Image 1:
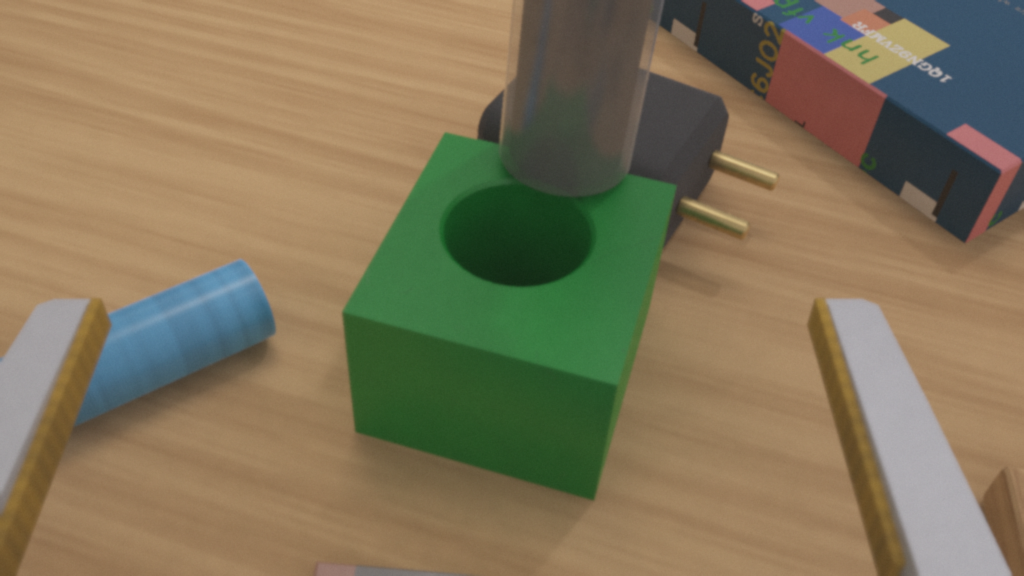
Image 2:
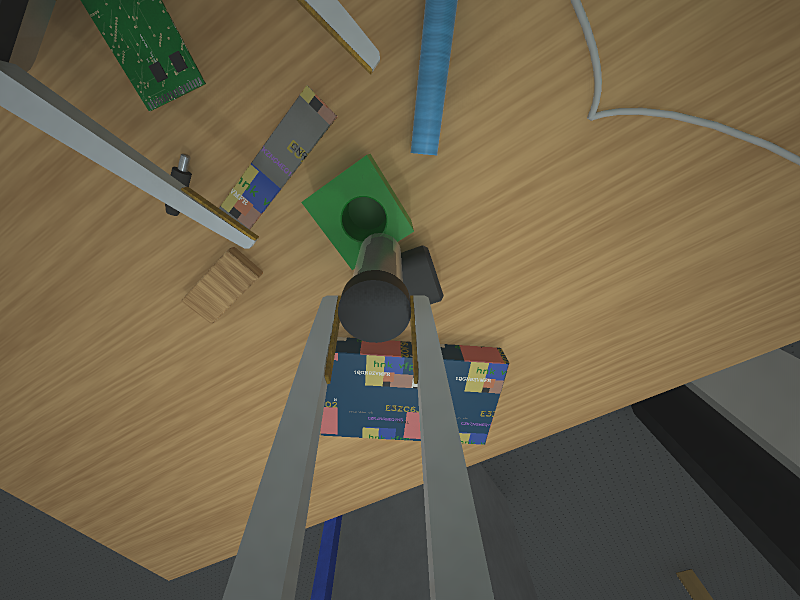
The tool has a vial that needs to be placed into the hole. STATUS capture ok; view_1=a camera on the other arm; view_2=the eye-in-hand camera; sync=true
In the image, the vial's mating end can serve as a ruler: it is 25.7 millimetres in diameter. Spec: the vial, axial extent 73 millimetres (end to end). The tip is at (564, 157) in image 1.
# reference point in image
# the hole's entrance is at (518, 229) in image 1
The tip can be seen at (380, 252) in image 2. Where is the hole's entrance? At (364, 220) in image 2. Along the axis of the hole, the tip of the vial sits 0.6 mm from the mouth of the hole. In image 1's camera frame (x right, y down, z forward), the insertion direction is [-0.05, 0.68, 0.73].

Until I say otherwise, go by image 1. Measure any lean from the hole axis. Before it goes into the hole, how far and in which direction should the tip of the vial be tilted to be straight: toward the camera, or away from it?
1.7° away from the camera

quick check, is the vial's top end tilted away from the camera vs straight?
yes

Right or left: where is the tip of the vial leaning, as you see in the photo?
left

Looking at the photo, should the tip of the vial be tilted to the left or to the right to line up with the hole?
To the right.

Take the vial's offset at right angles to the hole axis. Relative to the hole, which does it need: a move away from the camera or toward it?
toward

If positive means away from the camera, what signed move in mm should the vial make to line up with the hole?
-20.9 mm

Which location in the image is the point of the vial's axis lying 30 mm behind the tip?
(584, 21)

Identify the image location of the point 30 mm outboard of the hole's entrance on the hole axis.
(528, 93)

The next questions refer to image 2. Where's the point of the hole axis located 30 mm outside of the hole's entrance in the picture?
(359, 232)

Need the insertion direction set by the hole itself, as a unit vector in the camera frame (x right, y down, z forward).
[0.00, -0.43, 0.90]

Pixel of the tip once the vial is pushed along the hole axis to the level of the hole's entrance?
(380, 252)

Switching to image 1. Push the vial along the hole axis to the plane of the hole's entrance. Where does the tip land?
(564, 160)

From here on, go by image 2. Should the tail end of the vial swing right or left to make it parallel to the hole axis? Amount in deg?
left, 0.6 degrees
